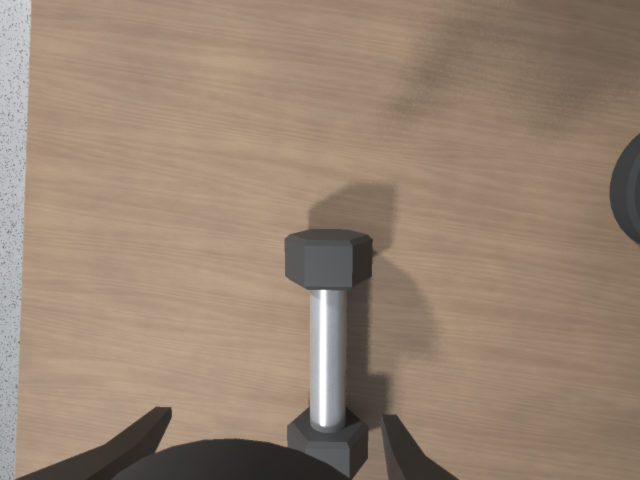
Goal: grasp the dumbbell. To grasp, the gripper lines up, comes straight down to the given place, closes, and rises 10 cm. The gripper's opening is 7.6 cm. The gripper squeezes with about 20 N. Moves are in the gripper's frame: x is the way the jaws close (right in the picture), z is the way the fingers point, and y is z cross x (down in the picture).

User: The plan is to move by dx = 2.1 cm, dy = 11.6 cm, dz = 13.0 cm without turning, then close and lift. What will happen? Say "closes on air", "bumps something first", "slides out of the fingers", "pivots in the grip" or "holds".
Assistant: slides out of the fingers

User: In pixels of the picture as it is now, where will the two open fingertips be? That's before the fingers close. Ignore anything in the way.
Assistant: [272, 460] and [381, 464]

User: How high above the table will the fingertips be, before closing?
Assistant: 2.3 cm
